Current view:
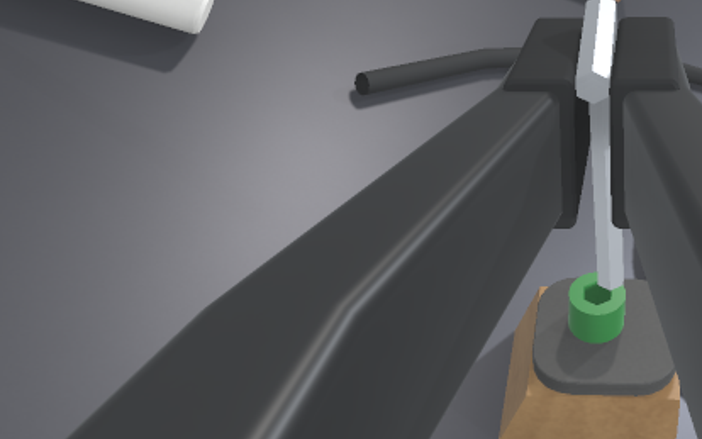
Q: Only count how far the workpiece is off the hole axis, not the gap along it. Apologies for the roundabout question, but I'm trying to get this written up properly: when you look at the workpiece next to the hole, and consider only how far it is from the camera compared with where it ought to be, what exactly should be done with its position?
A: Move it farther from the camera

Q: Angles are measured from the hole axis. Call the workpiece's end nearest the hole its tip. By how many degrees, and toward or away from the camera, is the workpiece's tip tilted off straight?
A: 2 degrees, away from the camera.

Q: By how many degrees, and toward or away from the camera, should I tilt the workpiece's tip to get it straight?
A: 2 degrees, toward the camera.

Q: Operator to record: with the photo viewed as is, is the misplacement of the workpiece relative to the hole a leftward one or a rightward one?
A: Rightward

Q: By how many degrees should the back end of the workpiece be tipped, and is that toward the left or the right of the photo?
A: 4°, toward the right.

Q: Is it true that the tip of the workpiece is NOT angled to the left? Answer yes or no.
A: yes
